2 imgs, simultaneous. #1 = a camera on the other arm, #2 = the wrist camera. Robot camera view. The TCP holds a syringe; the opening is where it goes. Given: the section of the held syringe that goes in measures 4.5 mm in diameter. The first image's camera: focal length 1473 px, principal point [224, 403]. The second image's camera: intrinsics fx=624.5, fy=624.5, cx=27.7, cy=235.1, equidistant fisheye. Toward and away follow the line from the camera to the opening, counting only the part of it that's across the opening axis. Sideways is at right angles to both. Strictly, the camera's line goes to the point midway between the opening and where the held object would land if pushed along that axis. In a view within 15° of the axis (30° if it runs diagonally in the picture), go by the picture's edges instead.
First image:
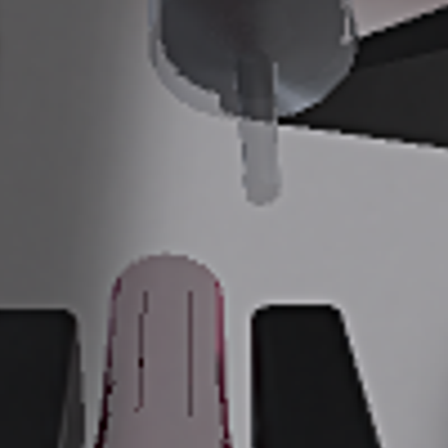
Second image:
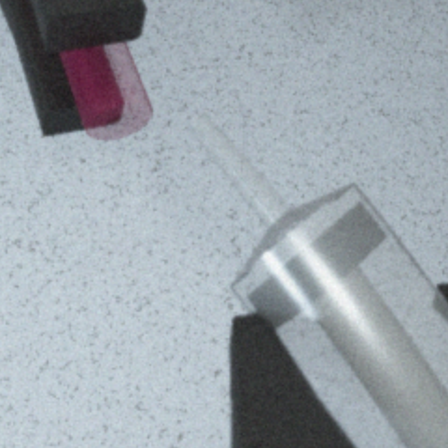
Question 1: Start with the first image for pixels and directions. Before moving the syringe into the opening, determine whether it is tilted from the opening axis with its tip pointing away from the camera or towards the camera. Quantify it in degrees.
21.0° away
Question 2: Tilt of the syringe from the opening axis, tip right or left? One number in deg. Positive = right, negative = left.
0.5
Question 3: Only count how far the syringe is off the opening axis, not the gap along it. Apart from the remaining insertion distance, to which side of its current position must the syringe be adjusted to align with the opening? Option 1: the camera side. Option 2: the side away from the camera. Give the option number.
2
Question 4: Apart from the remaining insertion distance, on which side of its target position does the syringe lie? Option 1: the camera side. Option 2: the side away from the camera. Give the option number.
1
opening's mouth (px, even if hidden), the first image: [166, 301]
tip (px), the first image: [263, 194]
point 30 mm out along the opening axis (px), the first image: [169, 169]
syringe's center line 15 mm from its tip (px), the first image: [256, 90]
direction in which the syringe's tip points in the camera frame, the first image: [0.03, 0.83, -0.55]
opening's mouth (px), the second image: [120, 122]
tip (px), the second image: [196, 120]
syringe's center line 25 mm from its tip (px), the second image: [307, 254]
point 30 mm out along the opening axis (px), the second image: [177, 296]
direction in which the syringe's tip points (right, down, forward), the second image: [-0.56, -0.77, 0.30]
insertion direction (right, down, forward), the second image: [-0.22, -0.90, 0.37]
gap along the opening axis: 8 mm
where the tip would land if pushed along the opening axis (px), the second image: [178, 78]
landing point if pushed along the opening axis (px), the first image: [266, 230]
